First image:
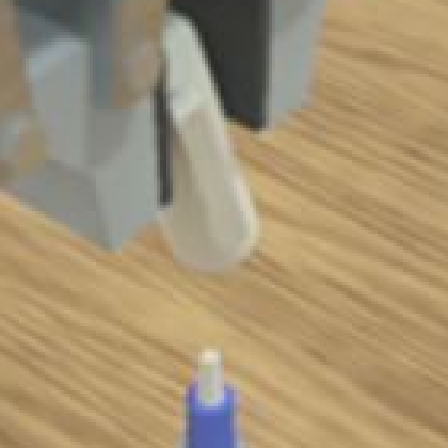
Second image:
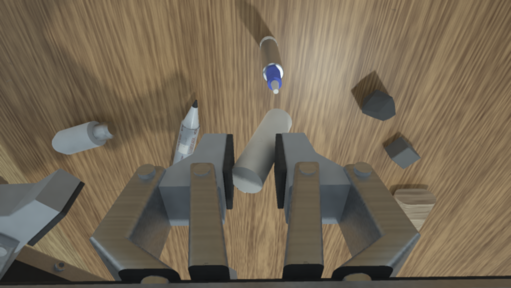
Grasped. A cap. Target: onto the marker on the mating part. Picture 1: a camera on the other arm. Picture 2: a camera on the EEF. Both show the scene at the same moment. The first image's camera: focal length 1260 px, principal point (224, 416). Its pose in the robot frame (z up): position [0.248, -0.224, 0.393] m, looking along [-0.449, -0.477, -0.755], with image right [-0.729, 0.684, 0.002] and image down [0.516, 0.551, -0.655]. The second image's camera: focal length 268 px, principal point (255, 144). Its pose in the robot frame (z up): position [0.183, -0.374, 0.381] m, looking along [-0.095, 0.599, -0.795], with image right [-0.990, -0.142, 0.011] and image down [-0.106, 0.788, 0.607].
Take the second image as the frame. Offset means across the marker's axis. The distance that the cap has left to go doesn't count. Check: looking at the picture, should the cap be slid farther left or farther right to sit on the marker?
Farther right

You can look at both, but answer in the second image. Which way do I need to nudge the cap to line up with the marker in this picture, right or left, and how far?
Right, 1 mm

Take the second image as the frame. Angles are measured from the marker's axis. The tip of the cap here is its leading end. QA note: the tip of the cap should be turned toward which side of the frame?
Left
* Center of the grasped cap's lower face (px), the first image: (213, 233)
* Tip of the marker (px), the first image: (209, 356)
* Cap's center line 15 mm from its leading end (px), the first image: (187, 169)
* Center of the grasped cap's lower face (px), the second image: (278, 120)
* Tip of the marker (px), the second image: (275, 91)
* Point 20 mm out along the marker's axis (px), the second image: (279, 112)
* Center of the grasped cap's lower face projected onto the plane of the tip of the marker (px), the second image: (274, 93)
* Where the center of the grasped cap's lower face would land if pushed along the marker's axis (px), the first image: (214, 362)

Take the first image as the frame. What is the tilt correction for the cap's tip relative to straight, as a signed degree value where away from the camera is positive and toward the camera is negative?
-19°

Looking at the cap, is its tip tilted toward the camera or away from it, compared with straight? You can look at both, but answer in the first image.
away
